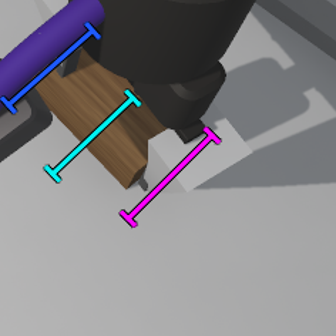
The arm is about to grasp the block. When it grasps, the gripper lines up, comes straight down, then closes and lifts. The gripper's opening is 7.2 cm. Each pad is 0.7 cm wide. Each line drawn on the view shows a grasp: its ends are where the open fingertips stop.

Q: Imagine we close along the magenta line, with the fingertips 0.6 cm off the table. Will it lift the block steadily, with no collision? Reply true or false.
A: false
